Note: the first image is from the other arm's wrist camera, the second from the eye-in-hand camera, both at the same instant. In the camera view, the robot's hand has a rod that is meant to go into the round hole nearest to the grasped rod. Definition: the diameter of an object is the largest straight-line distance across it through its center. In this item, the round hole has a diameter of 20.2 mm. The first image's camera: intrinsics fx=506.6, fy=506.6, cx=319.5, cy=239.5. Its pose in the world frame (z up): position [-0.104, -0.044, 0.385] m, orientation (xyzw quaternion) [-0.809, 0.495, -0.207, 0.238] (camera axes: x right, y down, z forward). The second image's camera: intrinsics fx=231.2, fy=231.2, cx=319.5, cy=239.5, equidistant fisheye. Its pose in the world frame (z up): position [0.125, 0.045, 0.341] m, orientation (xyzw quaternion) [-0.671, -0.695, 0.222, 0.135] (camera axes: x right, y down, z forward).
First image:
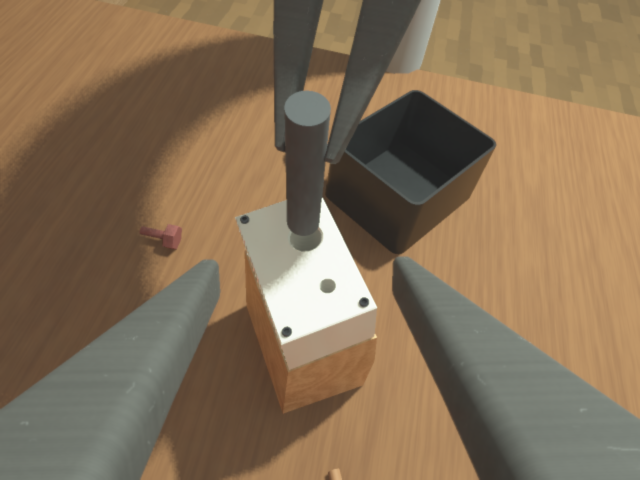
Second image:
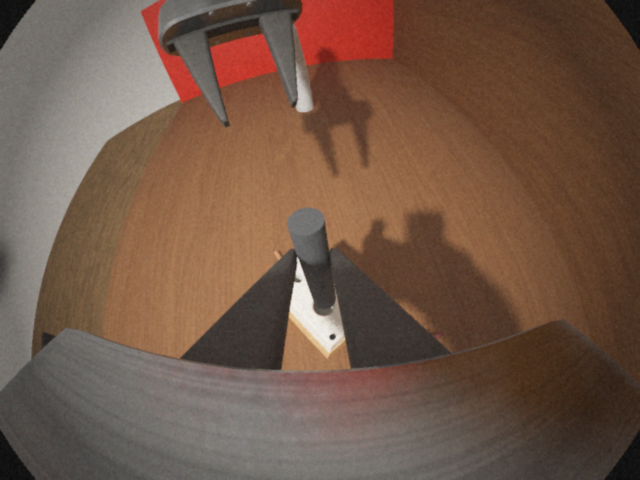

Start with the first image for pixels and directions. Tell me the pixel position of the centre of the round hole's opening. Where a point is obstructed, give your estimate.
(305, 236)
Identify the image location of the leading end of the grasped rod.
(303, 221)
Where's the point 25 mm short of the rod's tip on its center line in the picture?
(304, 199)
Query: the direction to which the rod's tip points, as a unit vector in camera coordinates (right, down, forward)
[-0.05, 0.47, 0.88]
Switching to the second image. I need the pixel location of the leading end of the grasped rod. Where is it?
(324, 298)
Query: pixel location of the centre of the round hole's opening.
(323, 305)
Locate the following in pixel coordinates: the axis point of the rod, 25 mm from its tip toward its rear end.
(321, 285)
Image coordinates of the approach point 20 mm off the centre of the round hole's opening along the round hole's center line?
(324, 297)
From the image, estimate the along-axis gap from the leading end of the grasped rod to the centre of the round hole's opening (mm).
16.9
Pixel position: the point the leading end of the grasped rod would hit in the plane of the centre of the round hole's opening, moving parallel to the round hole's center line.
(323, 305)
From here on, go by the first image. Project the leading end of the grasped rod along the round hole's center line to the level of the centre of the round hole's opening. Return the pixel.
(305, 236)
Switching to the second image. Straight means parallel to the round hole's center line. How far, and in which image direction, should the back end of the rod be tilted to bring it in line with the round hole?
8° to the right
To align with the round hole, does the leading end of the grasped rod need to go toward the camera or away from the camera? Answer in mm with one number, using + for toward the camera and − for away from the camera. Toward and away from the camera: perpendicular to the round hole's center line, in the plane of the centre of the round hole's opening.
-0.1
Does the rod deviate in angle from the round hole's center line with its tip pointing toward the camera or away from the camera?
toward
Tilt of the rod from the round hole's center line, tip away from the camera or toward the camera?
toward
